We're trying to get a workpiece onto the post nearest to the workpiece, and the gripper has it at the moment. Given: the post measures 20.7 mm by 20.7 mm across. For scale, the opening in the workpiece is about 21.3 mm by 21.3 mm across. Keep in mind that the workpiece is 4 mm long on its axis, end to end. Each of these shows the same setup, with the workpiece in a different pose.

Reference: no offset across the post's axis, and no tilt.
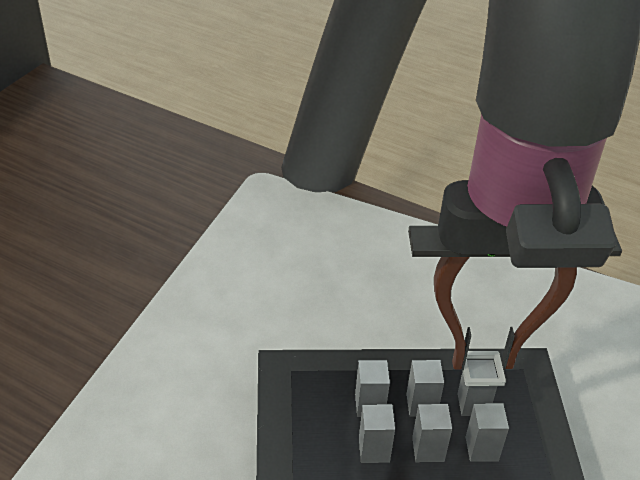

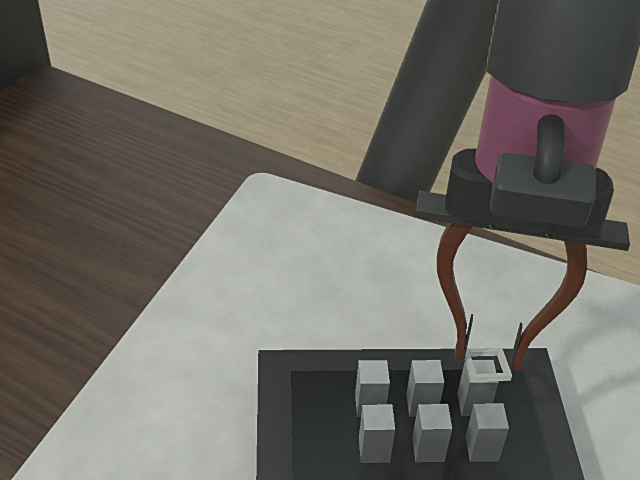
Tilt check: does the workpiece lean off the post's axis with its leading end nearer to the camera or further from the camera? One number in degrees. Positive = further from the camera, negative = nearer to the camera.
-6.3
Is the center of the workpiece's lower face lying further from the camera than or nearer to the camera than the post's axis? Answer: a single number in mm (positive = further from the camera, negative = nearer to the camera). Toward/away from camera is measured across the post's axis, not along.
-6
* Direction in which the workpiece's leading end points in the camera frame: [-0.05, 0.80, 0.60]

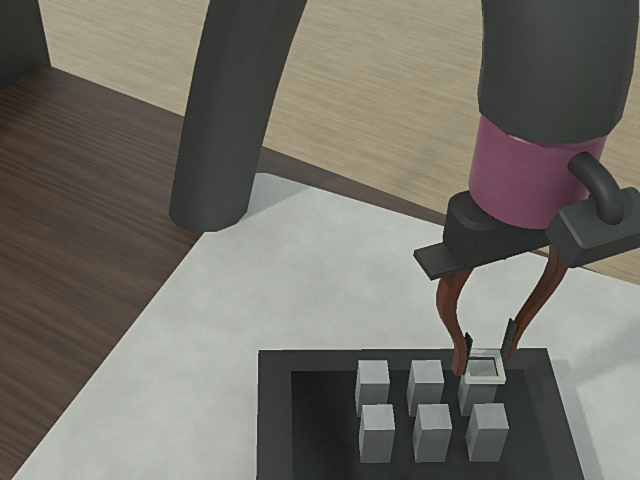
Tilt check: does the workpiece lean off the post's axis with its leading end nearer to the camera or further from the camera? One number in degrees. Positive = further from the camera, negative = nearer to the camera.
0.0
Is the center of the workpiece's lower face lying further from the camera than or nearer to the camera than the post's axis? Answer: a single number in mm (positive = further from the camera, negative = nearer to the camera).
0
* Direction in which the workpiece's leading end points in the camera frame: [-0.03, 0.73, 0.69]

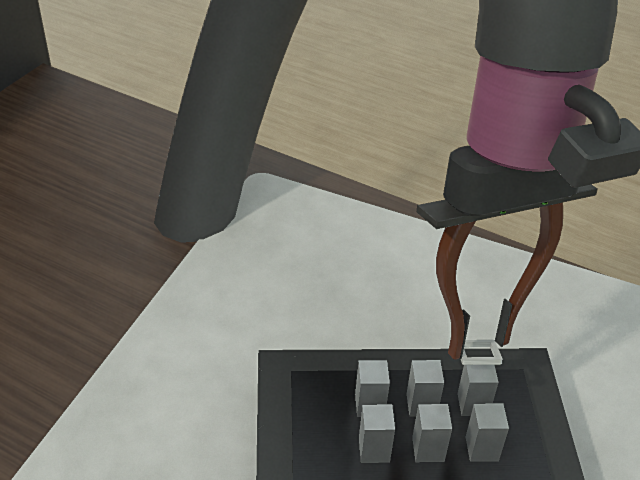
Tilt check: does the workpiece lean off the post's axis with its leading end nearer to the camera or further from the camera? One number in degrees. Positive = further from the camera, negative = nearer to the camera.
-18.7
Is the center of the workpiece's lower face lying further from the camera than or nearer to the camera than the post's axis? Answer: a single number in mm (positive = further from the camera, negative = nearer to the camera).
+8
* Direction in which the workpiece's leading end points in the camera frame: [0.00, 0.92, 0.39]

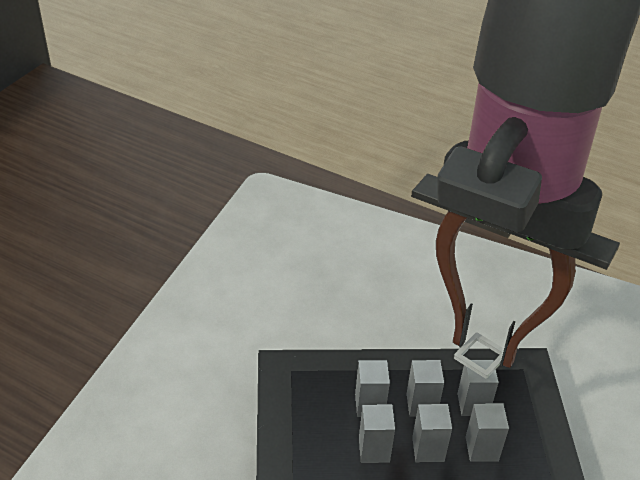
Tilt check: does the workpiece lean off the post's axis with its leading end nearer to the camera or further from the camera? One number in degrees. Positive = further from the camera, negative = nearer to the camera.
+1.3
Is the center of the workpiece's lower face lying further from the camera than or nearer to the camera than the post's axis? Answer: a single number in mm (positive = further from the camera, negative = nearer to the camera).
+5
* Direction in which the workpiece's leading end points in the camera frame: [0.01, 0.72, 0.69]

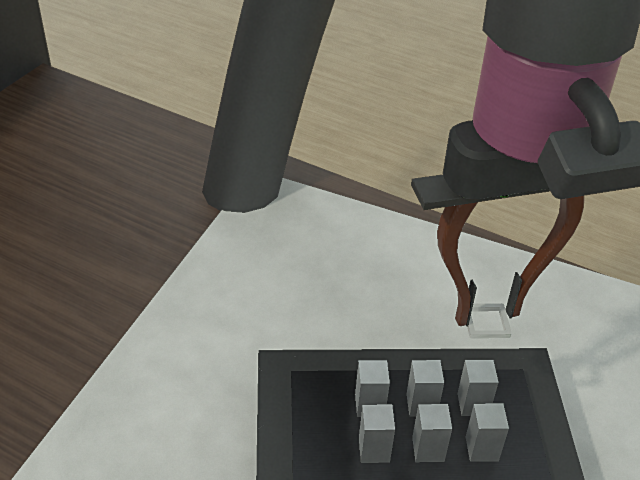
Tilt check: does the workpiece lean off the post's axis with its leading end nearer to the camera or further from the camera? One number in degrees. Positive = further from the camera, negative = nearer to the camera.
0.0
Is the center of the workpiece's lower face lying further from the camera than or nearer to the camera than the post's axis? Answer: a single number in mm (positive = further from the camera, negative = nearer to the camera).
+4
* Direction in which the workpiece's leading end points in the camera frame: [-0.03, 0.73, 0.69]
